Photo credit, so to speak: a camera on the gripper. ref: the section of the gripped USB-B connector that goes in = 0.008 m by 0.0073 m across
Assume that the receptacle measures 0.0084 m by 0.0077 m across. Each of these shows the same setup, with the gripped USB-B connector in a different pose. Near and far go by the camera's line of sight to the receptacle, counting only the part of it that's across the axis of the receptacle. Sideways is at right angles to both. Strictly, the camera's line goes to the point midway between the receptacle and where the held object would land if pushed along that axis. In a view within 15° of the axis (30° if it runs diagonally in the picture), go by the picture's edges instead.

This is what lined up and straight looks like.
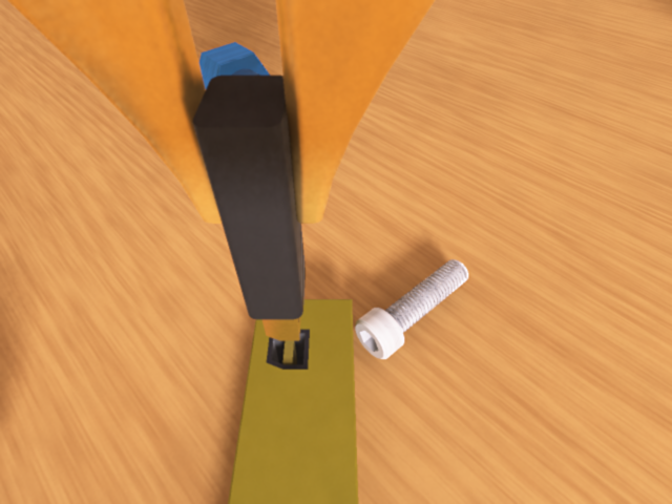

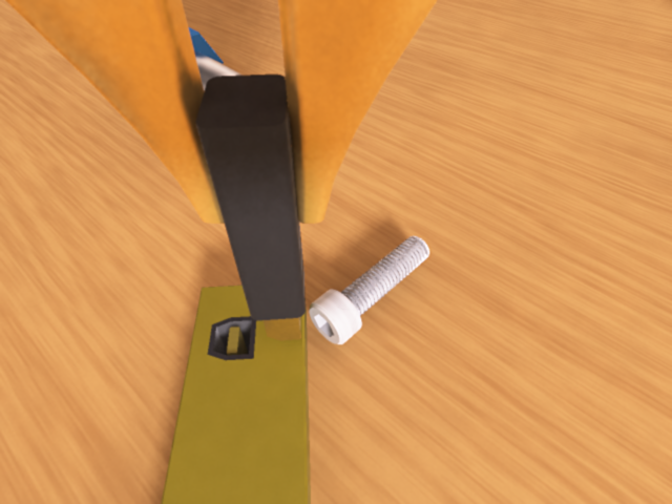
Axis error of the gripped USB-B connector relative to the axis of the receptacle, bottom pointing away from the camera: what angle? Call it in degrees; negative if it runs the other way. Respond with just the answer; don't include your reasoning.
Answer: 0
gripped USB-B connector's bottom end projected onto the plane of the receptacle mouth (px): (284, 327)

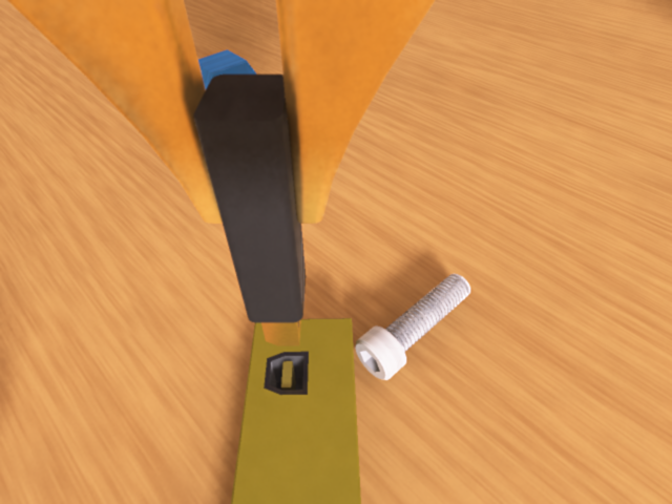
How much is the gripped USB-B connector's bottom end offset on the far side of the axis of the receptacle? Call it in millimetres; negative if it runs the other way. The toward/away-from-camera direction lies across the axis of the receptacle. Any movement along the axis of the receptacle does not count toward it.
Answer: +4.3
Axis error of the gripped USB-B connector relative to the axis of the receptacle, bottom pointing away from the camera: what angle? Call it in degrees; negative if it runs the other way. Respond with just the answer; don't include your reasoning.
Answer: -2
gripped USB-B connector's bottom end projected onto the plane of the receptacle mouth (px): (288, 355)

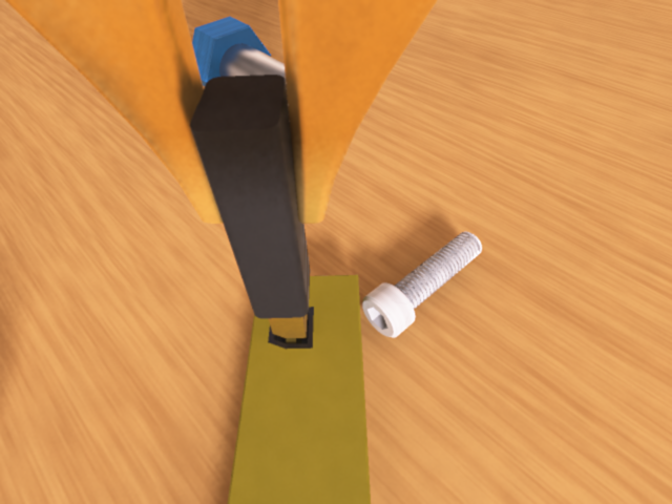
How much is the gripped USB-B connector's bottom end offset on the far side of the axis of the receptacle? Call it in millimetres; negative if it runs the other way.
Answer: 0.0
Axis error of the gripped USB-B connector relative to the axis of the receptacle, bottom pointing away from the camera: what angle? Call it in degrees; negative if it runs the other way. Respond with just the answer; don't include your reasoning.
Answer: 0
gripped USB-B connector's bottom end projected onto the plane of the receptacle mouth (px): (291, 327)

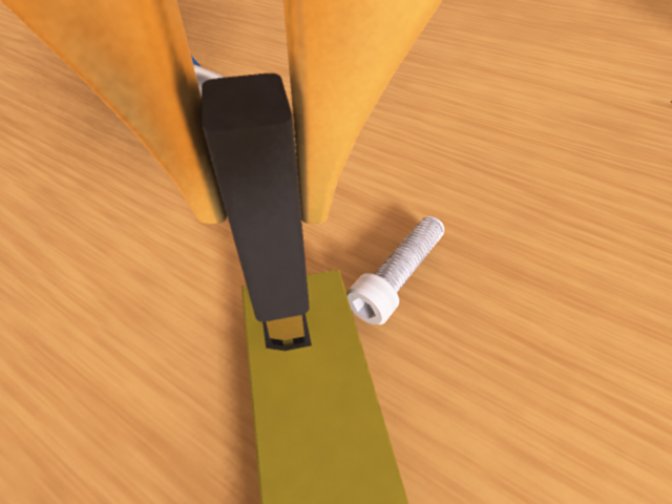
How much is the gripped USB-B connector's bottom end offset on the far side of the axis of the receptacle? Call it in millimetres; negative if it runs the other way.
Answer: 0.0
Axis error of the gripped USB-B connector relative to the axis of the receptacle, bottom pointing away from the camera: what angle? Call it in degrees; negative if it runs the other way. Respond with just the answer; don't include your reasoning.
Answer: 0
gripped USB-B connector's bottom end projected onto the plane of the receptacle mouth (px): (286, 329)

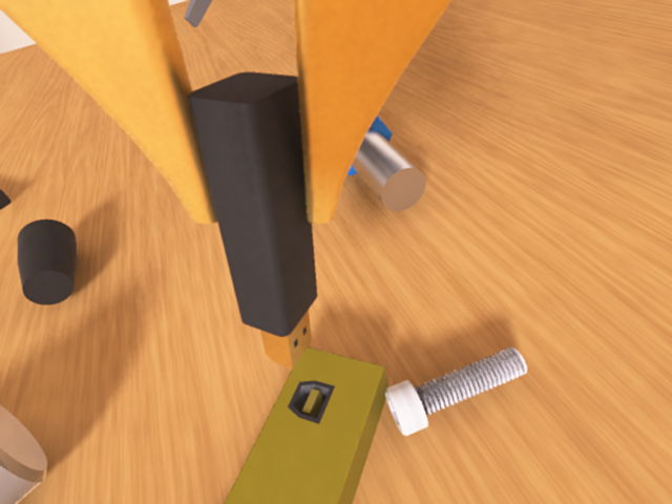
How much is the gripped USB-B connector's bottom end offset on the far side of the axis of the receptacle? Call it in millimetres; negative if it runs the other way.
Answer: -3.6
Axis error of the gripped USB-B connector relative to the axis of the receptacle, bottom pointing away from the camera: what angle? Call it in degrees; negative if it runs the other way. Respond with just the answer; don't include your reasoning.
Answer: -2
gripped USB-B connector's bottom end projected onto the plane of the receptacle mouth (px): (315, 410)

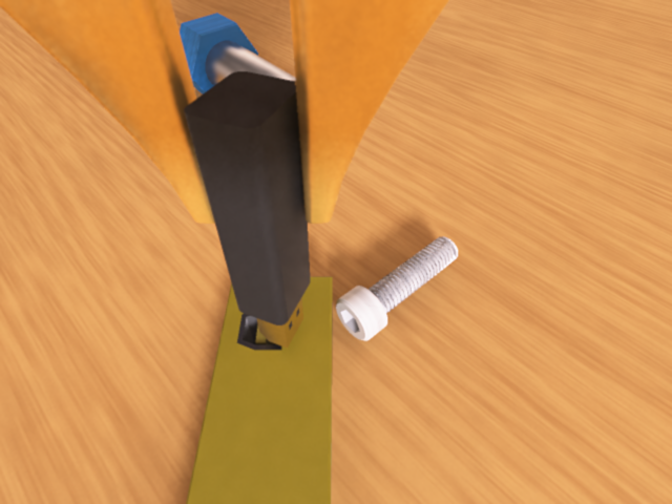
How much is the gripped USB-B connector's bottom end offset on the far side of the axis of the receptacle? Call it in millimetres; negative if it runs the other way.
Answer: -2.2
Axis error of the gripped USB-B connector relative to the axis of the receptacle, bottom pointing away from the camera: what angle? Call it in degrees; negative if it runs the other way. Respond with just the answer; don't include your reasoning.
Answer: -2
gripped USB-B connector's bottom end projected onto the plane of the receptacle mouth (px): (281, 331)

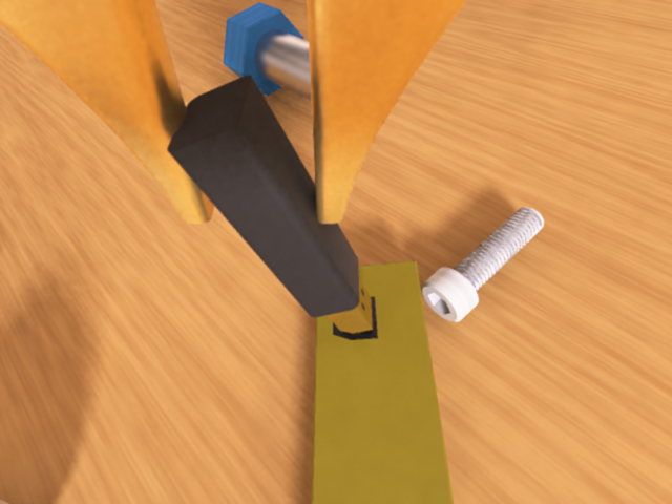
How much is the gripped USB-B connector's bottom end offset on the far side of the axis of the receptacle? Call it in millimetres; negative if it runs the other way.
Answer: -1.8
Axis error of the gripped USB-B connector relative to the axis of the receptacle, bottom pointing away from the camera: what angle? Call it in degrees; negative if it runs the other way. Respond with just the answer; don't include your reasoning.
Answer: -6
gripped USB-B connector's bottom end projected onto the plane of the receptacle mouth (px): (357, 324)
